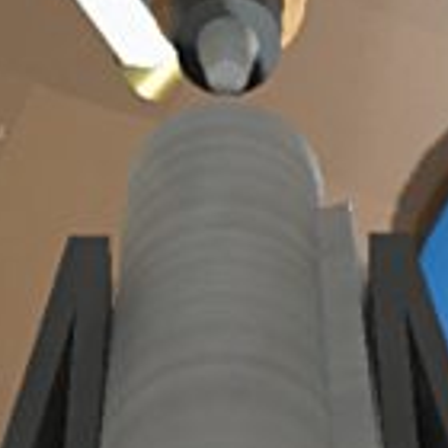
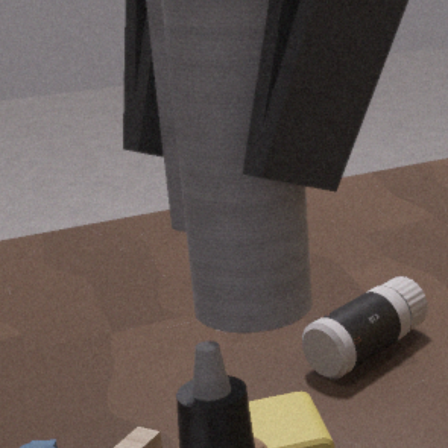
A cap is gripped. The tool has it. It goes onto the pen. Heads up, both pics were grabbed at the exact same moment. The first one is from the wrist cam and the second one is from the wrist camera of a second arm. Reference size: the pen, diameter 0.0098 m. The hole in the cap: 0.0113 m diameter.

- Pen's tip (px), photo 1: (227, 78)
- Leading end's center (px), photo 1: (224, 190)
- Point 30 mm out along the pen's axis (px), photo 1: (226, 271)
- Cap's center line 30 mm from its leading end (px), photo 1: (223, 406)
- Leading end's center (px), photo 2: (254, 309)
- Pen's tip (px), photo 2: (207, 346)
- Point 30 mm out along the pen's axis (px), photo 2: (183, 111)
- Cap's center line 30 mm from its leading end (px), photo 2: (236, 82)
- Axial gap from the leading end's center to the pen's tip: 2 mm
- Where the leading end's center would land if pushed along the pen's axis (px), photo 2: (255, 322)
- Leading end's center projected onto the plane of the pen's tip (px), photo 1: (224, 178)
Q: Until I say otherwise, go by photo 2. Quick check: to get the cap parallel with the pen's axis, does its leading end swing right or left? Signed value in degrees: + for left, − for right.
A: 0
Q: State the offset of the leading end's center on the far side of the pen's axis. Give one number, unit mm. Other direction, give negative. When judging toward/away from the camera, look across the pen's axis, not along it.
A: 6
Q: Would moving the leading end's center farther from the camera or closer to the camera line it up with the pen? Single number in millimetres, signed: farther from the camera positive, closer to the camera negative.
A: -6
